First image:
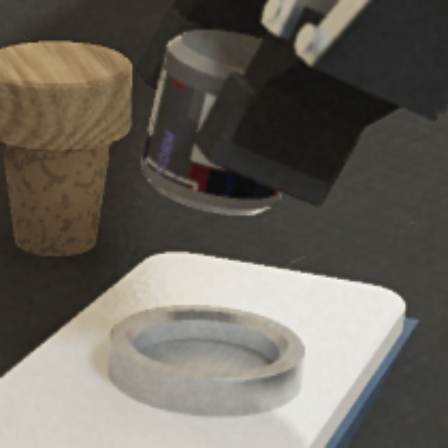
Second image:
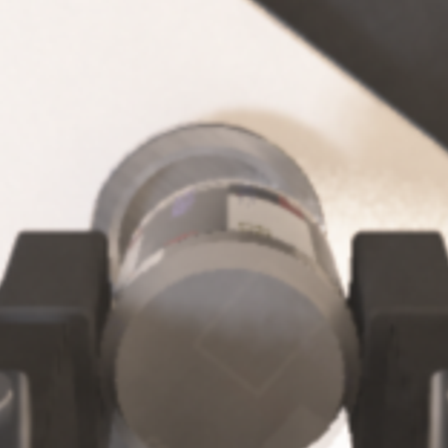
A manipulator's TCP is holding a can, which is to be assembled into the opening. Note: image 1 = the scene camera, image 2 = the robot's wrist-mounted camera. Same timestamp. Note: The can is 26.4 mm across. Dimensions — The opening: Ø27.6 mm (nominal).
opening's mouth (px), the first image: (207, 339)
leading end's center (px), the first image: (208, 189)
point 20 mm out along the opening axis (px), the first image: (214, 239)
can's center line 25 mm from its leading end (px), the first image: (240, 60)
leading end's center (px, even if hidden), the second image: (229, 278)
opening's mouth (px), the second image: (208, 246)
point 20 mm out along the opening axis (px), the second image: (222, 275)
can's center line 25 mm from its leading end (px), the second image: (229, 369)
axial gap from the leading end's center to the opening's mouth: 29.8 mm
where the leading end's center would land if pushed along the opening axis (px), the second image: (208, 233)
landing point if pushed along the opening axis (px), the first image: (197, 340)

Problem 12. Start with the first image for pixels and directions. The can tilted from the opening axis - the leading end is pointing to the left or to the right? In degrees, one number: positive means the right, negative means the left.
-9

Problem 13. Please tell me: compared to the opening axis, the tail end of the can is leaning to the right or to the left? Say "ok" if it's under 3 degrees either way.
right

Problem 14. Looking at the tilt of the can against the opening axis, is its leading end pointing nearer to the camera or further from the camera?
further

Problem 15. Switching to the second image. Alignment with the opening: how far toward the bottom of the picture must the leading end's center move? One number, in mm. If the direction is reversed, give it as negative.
1.9
